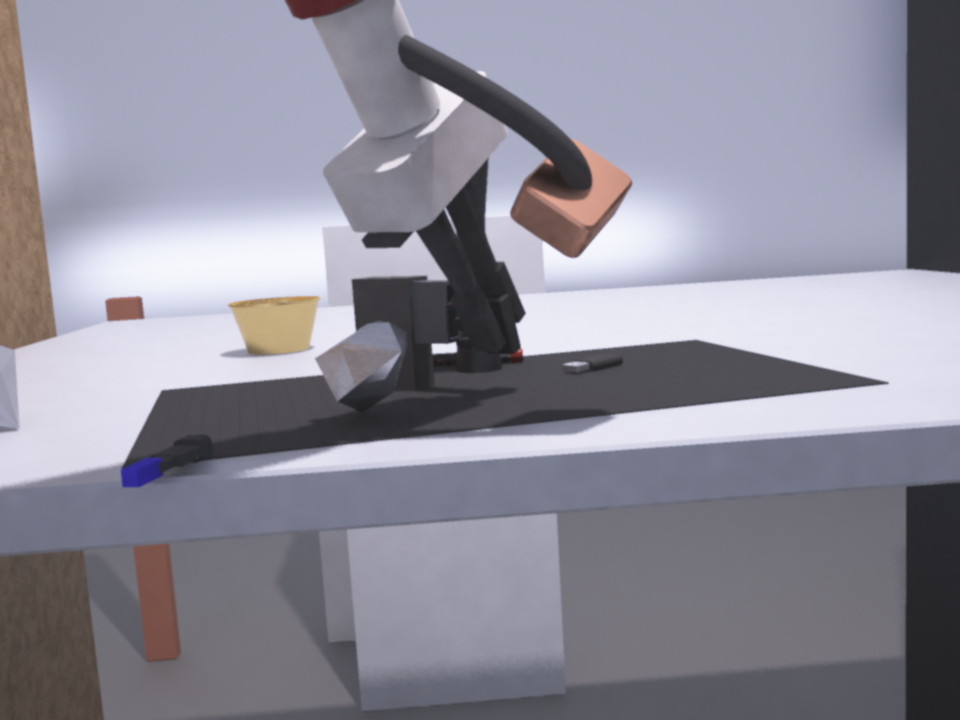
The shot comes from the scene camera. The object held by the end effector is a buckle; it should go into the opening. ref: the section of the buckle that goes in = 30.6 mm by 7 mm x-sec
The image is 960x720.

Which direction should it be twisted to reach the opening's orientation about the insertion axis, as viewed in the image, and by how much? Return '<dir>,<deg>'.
clockwise,17
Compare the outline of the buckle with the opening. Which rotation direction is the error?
Counterclockwise
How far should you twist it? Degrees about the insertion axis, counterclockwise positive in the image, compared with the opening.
-17
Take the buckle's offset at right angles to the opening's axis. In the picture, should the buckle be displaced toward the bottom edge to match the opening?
No
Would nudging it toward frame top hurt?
No
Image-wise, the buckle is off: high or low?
Low
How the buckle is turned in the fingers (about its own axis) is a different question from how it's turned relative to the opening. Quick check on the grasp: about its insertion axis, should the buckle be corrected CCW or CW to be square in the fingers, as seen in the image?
CCW
